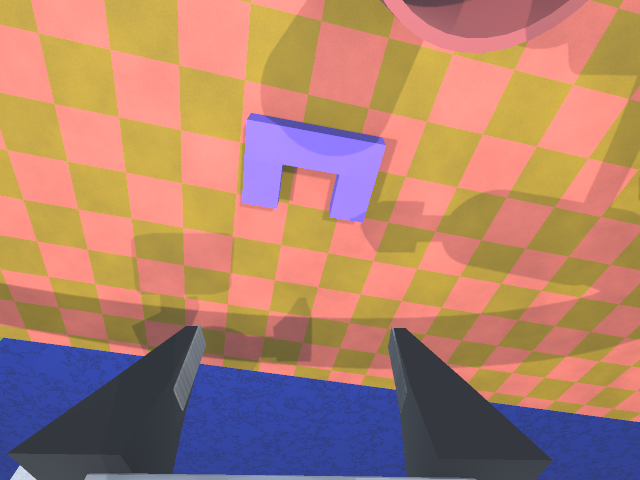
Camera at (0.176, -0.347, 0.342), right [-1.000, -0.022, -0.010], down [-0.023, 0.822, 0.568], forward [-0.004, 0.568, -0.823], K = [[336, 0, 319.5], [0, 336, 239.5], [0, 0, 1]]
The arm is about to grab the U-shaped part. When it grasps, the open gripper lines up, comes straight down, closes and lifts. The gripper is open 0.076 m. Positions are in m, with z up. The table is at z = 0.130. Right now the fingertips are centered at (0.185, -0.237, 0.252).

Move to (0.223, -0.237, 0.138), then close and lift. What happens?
It's held firmly, and lifts cleanly.

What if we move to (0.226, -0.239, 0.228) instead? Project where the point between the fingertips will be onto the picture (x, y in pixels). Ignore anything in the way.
(210, 288)
